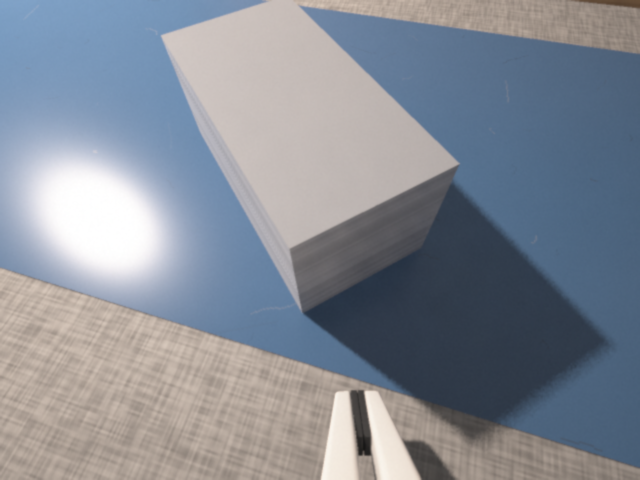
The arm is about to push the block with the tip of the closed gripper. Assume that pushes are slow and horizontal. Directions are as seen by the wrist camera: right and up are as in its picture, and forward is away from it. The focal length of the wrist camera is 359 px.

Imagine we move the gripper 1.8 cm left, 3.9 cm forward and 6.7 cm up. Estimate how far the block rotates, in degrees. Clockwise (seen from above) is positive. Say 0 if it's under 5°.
0

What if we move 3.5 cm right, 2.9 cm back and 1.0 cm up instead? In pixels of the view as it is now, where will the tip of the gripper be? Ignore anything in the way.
[500, 408]

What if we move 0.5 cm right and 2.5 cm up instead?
[372, 326]
